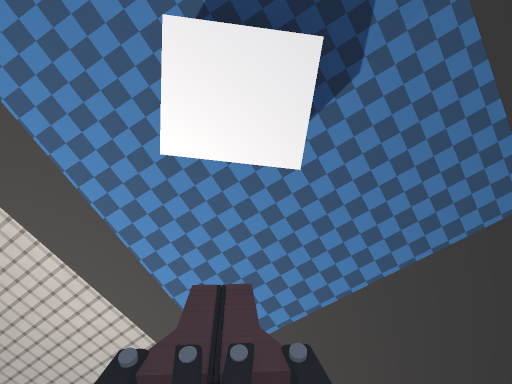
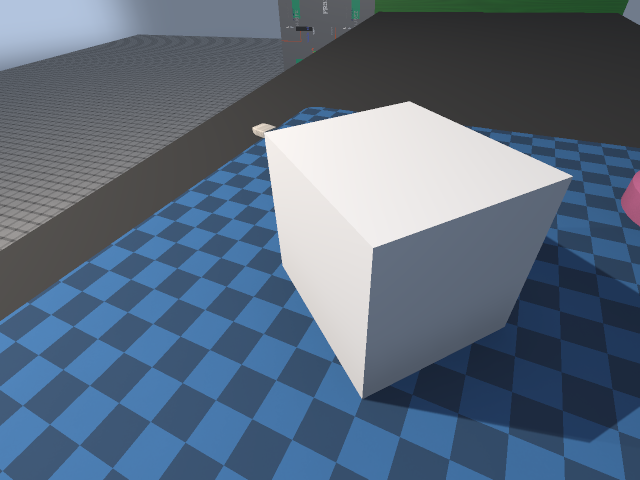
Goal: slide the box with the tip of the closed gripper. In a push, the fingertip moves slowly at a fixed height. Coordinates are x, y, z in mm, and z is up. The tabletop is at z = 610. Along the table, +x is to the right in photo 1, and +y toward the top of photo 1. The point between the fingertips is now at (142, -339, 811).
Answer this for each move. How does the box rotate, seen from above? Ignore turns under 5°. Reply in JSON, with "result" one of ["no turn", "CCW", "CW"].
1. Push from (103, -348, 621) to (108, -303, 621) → {"result": "CW"}
